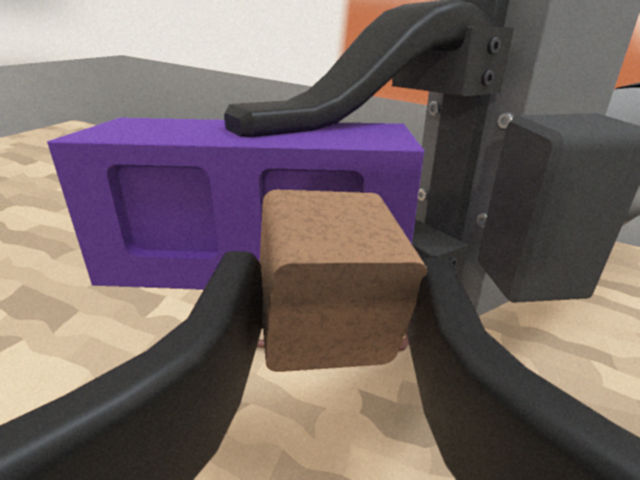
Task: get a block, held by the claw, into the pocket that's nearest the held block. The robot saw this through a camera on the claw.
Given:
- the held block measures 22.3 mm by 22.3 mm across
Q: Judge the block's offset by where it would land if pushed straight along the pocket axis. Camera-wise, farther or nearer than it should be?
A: Nearer

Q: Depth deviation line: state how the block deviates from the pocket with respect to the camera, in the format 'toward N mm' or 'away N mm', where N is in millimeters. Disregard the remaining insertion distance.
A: toward 1.1 mm

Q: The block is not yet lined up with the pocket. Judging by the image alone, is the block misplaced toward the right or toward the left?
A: Toward the right

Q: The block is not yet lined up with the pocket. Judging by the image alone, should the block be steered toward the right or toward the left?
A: Toward the left

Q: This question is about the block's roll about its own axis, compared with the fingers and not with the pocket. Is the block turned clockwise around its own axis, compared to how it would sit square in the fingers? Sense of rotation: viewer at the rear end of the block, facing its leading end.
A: yes

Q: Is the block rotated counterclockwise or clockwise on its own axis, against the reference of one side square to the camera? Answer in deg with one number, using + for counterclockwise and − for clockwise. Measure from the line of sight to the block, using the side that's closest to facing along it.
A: -22

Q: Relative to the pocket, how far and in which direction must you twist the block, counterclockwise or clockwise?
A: Twist it 7° counterclockwise.

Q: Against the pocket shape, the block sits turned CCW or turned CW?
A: CW

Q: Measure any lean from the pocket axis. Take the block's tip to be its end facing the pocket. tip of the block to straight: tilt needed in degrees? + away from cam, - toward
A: +6°

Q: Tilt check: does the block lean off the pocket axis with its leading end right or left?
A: left

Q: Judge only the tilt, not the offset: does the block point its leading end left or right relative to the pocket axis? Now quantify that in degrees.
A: 15° left

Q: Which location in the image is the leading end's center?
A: (318, 242)

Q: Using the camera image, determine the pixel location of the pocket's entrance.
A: (311, 218)

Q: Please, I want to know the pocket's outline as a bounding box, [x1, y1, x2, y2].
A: [257, 167, 365, 264]

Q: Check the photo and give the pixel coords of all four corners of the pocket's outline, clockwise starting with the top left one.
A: (257, 167), (365, 170), (359, 264), (264, 261)

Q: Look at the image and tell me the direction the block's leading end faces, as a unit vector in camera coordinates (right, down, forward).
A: [-0.18, -0.57, 0.80]

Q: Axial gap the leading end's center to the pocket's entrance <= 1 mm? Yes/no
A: no

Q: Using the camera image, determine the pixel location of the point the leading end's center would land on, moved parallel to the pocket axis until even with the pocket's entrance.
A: (321, 216)

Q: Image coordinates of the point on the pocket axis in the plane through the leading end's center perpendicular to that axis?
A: (306, 245)

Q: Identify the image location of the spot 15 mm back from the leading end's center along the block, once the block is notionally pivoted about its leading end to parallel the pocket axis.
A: (312, 285)
